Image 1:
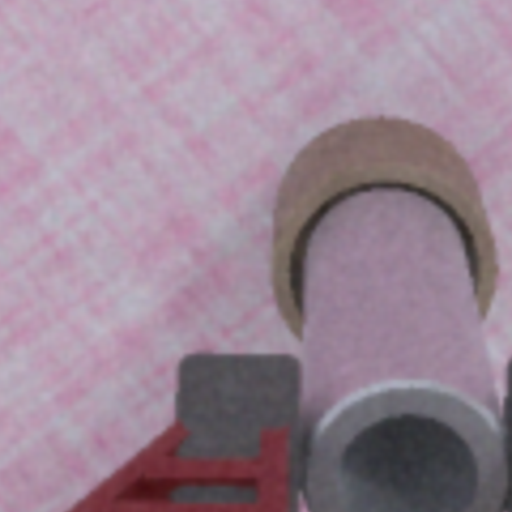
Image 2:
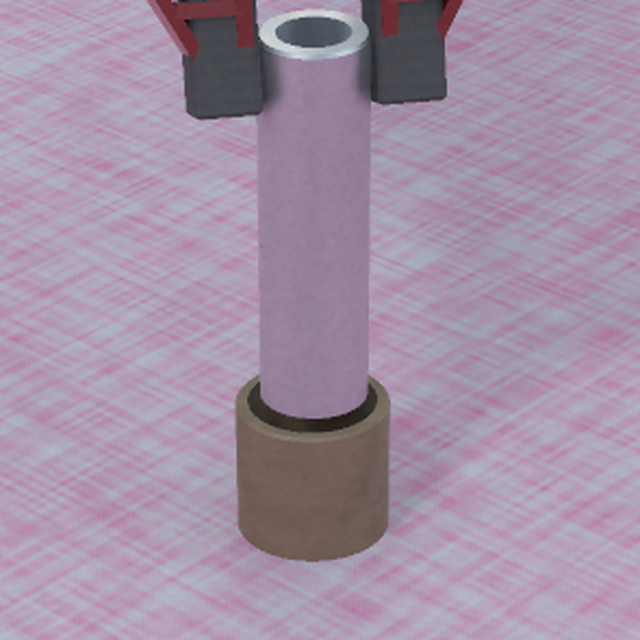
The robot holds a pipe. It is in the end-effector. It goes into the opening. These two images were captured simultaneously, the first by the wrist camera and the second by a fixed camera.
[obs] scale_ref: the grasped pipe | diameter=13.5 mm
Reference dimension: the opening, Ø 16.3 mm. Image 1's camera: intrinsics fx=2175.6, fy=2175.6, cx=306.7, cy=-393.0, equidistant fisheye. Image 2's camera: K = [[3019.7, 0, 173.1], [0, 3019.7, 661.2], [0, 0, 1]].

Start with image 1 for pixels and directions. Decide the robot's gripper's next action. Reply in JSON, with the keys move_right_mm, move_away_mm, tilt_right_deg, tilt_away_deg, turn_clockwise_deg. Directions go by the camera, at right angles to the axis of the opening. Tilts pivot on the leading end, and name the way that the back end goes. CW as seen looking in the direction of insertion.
{"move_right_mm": -0.1, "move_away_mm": 1.2, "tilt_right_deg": 0, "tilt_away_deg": 0, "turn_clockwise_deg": 0}

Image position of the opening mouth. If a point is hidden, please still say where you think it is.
(384, 272)

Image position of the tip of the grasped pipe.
(385, 265)

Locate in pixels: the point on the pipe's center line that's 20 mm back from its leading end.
(393, 340)

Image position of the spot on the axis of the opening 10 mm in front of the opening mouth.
(388, 307)

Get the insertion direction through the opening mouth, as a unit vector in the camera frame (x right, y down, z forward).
[0.00, 0.01, 1.00]

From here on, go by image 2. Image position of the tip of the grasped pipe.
(313, 390)

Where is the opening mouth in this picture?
(312, 399)

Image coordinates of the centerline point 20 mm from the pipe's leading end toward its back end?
(313, 247)

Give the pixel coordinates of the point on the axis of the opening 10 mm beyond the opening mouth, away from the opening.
(312, 329)

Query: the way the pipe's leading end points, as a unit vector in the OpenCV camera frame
[0.03, 0.82, 0.58]

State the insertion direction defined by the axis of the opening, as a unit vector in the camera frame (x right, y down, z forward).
[0.03, 0.82, 0.58]

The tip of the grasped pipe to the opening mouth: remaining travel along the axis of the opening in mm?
1.9 mm

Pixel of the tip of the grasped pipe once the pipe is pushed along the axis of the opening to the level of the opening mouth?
(313, 404)

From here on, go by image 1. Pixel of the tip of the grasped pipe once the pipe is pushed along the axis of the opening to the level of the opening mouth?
(384, 259)
